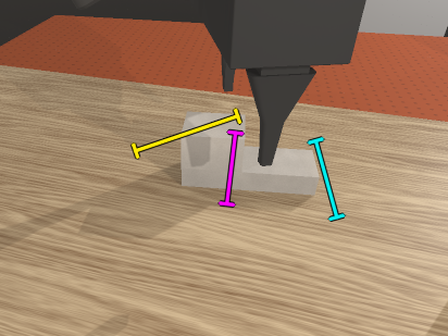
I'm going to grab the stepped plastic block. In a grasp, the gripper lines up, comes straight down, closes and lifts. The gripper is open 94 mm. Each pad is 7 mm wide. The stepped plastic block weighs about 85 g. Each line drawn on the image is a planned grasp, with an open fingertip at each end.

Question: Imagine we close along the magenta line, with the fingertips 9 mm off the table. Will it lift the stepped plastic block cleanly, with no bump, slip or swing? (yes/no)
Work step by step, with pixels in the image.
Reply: Open fingertips: (226, 203) and (235, 132)
Way in: clear.
The fingers overlap it by 33 mm from their tips.
Width at the pads: 34 mm
Once gripped, the pads press on it head-on.
Weight: about 85 g
Center of mass: (233, 156), 1 mm horizontally from the middle of where it's gripped
The pads can hold that.
Answer: yes
